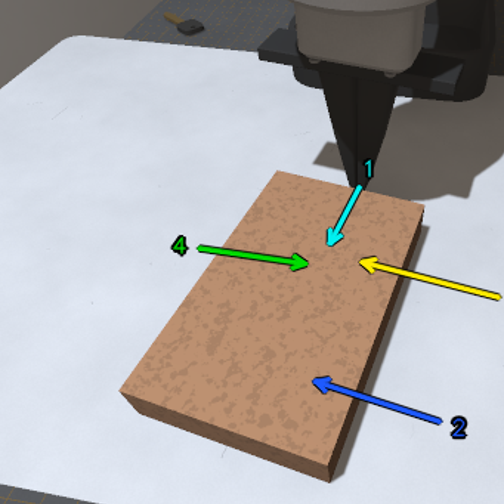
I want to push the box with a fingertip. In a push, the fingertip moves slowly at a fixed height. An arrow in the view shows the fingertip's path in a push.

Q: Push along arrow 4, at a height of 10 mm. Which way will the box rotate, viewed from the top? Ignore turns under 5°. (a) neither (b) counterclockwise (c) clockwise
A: c
